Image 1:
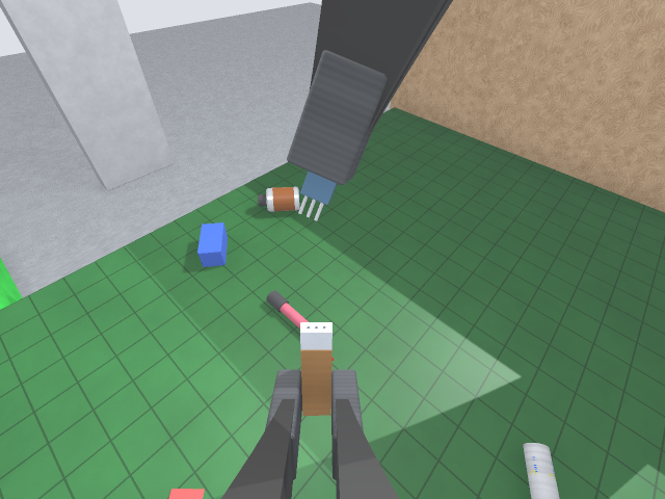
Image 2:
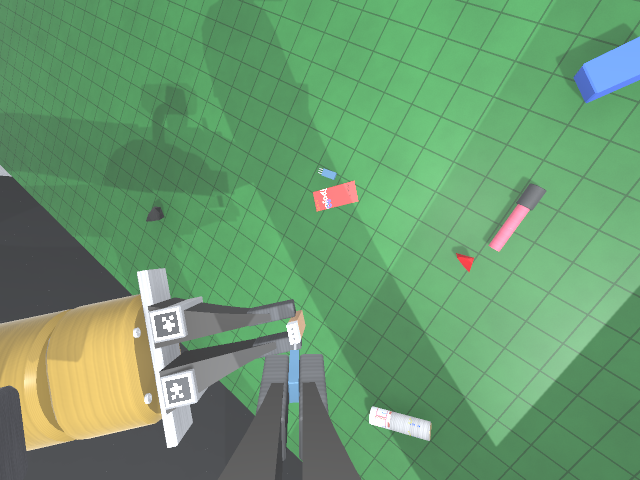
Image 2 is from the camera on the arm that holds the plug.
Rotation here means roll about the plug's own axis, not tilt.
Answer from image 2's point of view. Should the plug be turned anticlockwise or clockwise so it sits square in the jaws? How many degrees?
2° clockwise
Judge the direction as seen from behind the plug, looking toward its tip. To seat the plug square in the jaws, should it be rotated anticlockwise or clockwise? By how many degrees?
2° clockwise
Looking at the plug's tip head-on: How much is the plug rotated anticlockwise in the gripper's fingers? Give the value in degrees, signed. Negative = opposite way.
-2
